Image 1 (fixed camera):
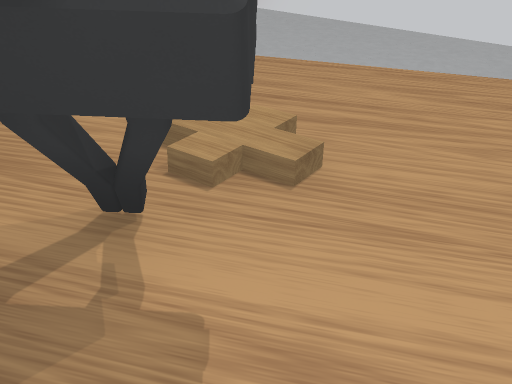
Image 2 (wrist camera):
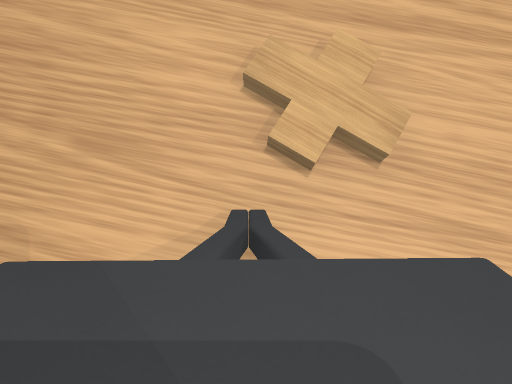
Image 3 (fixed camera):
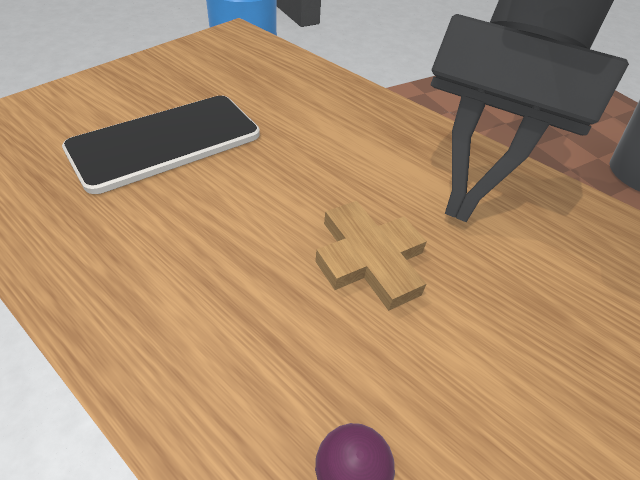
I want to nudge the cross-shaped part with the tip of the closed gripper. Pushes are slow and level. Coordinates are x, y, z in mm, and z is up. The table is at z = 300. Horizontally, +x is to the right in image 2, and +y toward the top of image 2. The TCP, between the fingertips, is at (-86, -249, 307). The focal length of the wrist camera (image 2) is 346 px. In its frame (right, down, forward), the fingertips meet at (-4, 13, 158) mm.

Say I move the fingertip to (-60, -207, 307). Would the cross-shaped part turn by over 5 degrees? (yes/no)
no

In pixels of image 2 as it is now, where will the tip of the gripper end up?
(302, 135)

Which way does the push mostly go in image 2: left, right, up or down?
up

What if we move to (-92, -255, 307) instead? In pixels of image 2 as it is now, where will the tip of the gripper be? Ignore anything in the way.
(234, 233)
